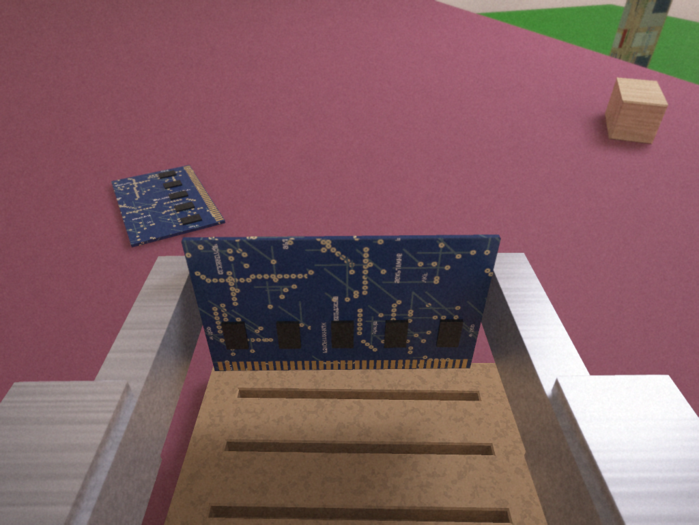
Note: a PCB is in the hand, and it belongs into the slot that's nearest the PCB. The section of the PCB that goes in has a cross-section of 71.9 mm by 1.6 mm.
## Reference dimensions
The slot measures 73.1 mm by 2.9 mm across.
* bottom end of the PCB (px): [342, 368]
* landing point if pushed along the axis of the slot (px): [342, 398]
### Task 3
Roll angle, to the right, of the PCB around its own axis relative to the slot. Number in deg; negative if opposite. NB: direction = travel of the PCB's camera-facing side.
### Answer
2
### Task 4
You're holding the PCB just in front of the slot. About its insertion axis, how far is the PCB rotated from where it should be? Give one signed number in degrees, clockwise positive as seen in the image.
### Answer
-2°
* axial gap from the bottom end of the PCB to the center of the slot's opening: 14.0 mm
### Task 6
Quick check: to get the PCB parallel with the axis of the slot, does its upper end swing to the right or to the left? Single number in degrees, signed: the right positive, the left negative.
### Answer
0
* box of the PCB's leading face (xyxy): [220, 364, 464, 371]
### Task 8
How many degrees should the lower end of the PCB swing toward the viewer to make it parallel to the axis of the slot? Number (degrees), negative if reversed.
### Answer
0
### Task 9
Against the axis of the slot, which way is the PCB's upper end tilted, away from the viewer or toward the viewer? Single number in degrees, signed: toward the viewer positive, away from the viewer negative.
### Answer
0
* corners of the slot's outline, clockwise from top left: [239, 388], [476, 392], [478, 399], [237, 396]
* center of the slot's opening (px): [357, 394]
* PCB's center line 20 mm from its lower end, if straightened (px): [342, 316]
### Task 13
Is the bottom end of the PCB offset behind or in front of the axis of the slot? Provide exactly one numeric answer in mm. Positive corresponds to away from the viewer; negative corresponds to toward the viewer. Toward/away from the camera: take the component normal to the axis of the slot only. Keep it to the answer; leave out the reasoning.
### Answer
-1.7
